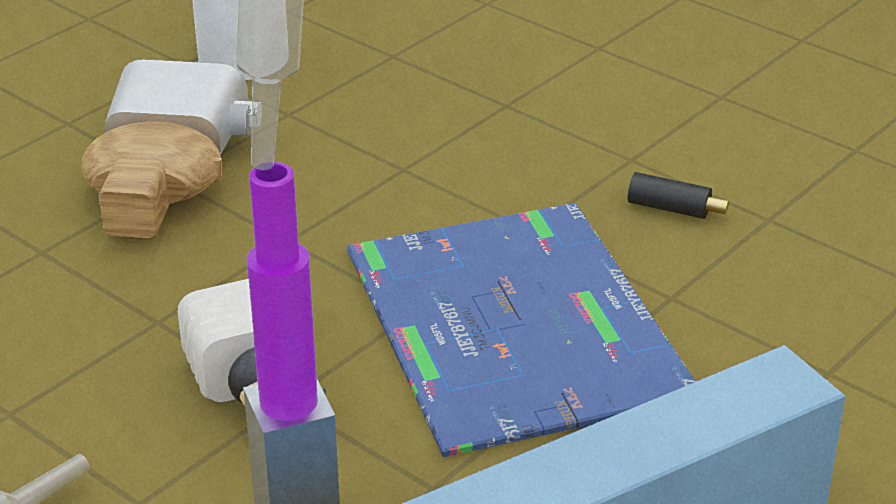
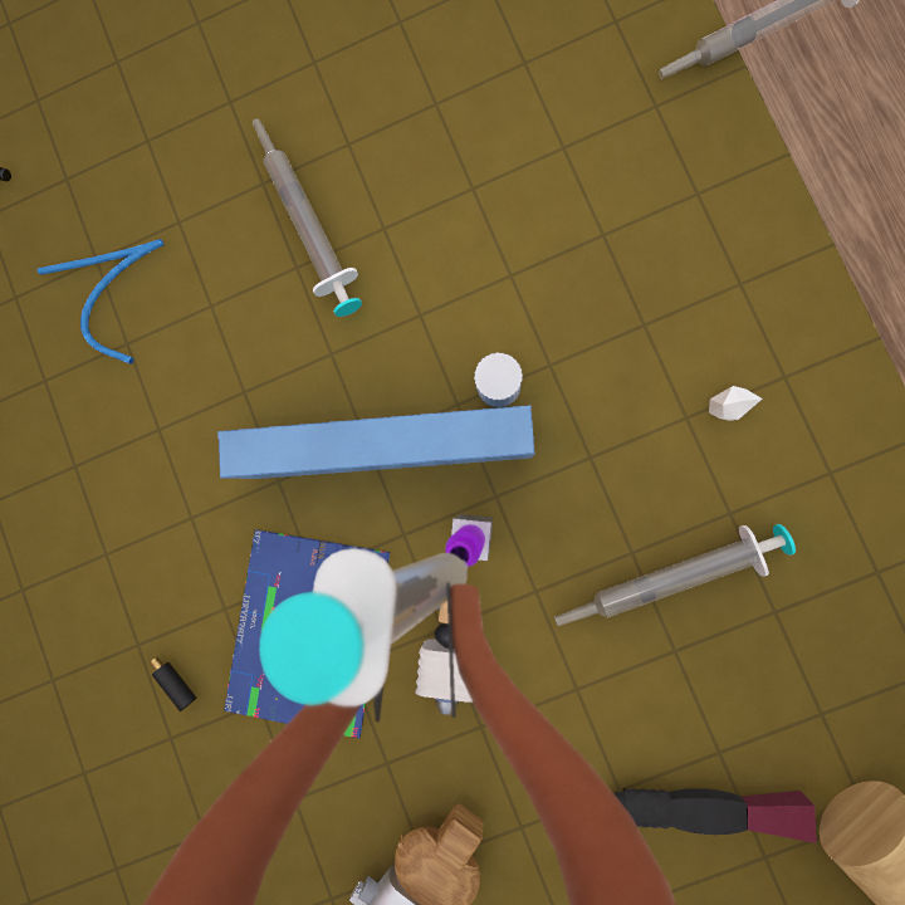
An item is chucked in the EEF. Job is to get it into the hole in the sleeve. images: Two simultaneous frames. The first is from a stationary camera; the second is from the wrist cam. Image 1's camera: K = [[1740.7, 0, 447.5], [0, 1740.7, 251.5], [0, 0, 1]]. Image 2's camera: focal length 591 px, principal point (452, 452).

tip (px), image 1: (262, 163)
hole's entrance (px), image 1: (271, 172)
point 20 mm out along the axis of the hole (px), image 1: (265, 88)
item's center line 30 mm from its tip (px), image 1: (269, 33)
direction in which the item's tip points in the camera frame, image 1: [-0.11, 0.82, 0.57]
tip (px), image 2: (460, 566)
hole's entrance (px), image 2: (459, 555)
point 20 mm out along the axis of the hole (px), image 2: (453, 563)
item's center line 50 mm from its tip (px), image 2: (423, 586)
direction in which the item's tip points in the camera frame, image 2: [0.20, 0.09, 0.98]
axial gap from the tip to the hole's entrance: 0.4 mm
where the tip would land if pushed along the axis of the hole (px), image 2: (460, 566)
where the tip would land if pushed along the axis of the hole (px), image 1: (262, 165)
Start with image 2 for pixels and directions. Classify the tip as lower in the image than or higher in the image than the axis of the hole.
lower
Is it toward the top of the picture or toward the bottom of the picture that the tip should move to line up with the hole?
up
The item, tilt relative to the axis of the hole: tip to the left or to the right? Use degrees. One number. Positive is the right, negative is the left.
6.2
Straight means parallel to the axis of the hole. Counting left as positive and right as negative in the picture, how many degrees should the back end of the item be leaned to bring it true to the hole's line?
-6.2°
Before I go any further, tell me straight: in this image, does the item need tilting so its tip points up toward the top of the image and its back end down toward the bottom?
Yes
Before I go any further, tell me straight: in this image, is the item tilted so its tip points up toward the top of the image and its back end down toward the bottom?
No
